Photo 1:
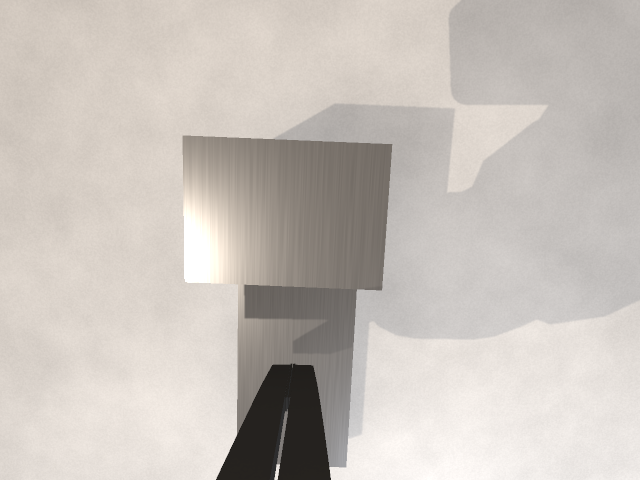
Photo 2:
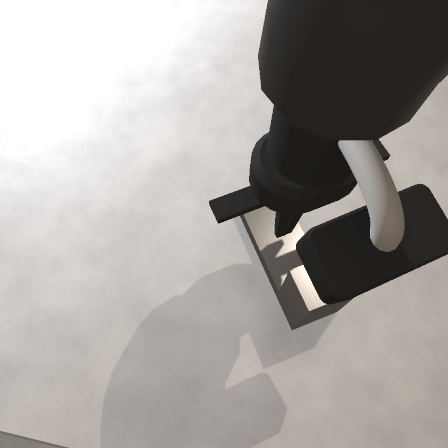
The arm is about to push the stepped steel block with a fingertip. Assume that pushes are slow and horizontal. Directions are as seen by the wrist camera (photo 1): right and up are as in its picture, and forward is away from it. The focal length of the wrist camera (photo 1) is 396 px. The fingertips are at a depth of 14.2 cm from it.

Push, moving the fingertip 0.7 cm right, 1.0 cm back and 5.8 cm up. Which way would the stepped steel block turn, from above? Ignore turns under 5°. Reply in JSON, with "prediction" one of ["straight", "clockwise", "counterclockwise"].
{"prediction": "straight"}

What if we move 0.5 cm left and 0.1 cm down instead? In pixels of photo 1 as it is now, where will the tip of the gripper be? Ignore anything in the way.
(279, 373)

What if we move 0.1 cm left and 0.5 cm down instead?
(288, 383)
